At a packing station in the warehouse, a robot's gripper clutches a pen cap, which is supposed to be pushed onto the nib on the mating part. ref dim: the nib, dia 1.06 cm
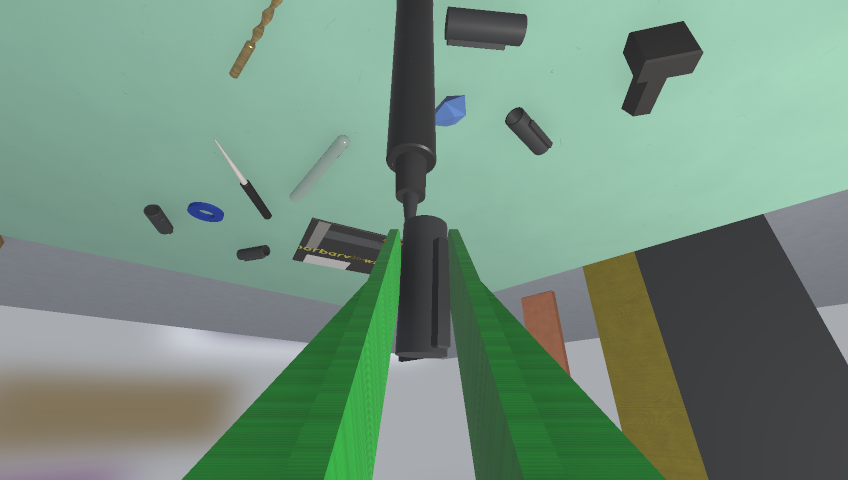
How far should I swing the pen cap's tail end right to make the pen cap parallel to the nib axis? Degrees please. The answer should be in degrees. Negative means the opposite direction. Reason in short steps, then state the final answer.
Leading end at (425, 225)
30 mm back along its center line: (422, 323)
If it were straight, that would be at (425, 323)
The difference has a component of 3.3 px left
At about 3.73 px/mm, that's 3.3 / 3.73 = 0.9 mm
Its tail end leans asin(0.9 / 30) = 2° that way, so its leading end points right
=> 2
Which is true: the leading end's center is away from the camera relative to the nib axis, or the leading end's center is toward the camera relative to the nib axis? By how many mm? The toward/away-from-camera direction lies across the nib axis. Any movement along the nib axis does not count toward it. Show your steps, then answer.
Leading end at (425, 225), nib at (409, 221)
Gap along the axis ≈ 0.9 mm
Pushed straight on, it lands at (425, 223)
Its miss has a component of 1.3 px away from the camera
Scale that way ≈ 1.63 px/mm
Offset = 1.3 / 1.63 = 0.8 mm
=> away, 0.8 mm
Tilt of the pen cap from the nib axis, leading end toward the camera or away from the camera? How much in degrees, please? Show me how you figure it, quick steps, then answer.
If it were straight, the pen cap would be seen about 60° from end-on
It's seen about 61° from end-on
Its tail end leans 61 - 60 = 1° away from the camera, so its leading end points toward the camera
=> toward, 1 deg
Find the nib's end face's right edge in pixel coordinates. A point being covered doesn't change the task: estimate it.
(415, 221)
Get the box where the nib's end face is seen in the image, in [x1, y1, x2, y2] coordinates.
[404, 219, 415, 224]
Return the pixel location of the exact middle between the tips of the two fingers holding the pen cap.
(423, 252)
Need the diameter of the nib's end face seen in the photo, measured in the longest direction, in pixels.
10 px
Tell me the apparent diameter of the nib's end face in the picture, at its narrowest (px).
5 px
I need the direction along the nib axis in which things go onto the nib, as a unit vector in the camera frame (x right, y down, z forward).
[0.00, -0.89, 0.46]
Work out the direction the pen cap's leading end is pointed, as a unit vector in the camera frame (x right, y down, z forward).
[0.03, -0.90, 0.44]
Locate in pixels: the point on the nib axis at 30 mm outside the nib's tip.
(407, 319)
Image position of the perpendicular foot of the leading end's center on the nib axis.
(409, 224)
